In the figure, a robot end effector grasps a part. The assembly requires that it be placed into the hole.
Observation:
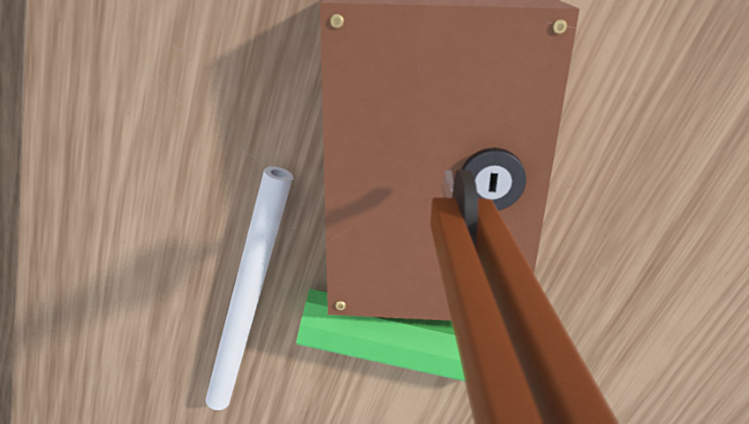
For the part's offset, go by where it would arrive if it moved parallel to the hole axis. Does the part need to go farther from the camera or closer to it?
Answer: Farther from the camera, by 10.3 mm.
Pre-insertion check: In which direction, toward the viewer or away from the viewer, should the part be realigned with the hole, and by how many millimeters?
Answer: Away from the viewer, 10.3 mm
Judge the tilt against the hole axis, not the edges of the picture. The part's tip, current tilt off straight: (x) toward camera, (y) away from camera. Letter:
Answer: y
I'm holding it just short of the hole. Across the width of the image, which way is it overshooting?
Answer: To the left.
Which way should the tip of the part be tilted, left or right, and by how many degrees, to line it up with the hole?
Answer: Right, 4 degrees
